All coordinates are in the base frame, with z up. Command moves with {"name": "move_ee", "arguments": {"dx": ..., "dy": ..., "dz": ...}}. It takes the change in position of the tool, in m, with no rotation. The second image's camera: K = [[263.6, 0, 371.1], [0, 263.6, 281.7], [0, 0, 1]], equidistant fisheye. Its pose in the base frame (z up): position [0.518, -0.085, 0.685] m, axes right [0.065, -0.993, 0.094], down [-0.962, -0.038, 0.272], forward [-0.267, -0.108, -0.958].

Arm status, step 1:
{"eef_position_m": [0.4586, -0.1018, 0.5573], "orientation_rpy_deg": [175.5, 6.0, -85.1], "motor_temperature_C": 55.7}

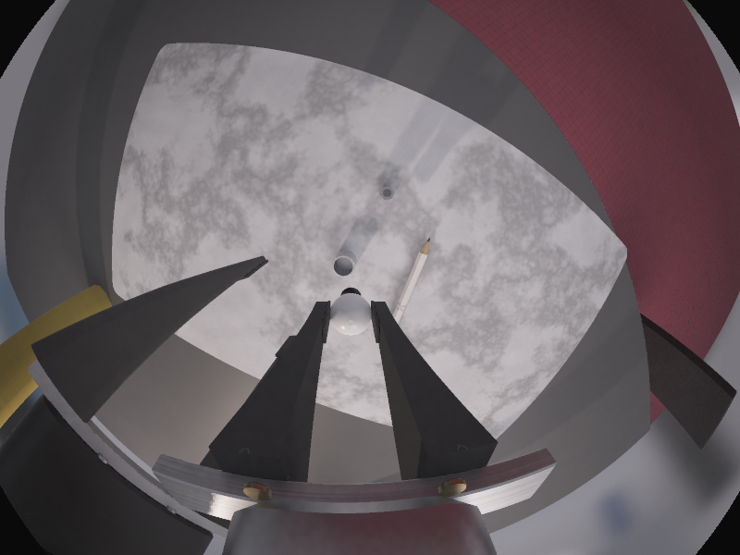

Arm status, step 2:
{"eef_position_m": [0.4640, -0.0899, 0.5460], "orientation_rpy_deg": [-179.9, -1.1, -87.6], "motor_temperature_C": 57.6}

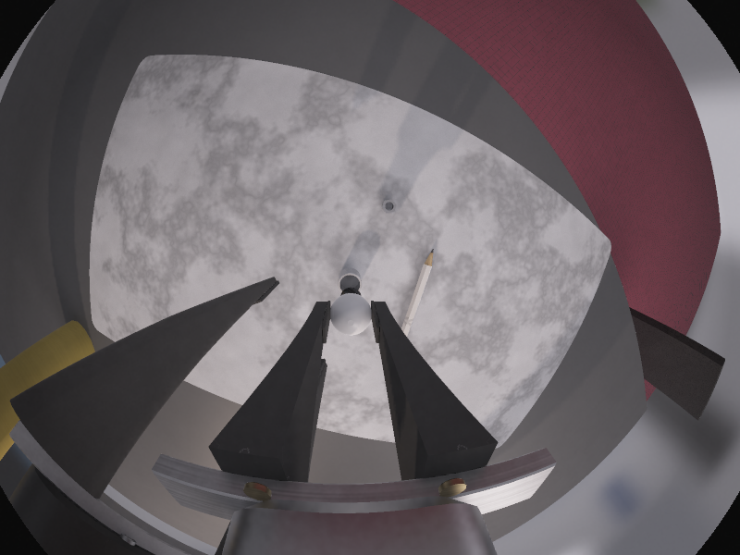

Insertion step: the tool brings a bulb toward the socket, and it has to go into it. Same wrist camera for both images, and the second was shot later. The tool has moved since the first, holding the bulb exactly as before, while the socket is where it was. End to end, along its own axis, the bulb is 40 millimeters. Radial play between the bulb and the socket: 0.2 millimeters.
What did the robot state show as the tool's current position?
[0.4640, -0.0899, 0.5460]
